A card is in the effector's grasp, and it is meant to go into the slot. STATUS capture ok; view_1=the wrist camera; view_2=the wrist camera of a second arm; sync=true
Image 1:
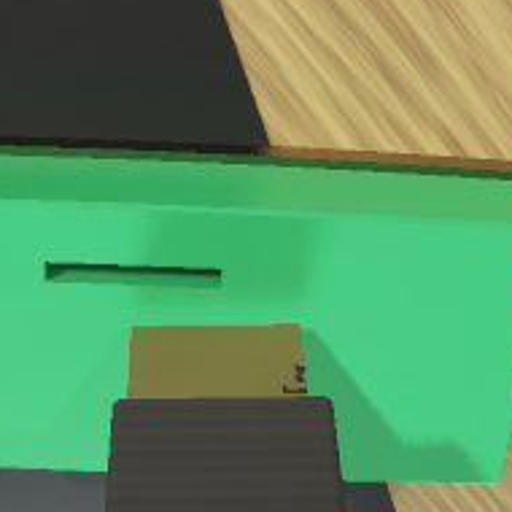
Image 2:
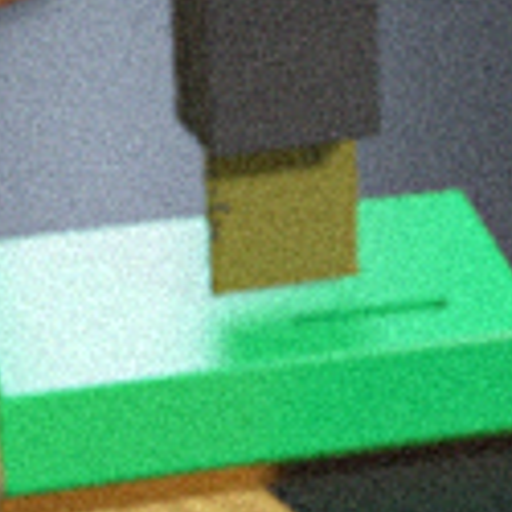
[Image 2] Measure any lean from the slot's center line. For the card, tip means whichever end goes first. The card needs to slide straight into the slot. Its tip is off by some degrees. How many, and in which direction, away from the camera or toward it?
10 degrees, toward the camera.
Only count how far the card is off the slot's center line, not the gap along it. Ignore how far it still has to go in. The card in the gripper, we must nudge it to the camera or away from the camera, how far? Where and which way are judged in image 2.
To the camera, 3.3 mm.
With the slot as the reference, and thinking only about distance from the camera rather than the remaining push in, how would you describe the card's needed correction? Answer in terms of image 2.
Closer to the camera
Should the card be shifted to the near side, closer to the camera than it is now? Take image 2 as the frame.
Yes
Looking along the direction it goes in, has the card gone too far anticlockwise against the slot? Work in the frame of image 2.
Yes
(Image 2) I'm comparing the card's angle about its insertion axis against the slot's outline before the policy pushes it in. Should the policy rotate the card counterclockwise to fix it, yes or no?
No.
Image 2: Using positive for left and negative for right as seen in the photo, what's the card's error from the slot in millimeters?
+13.4 mm
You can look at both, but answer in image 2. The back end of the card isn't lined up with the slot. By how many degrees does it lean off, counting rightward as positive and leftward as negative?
-3°
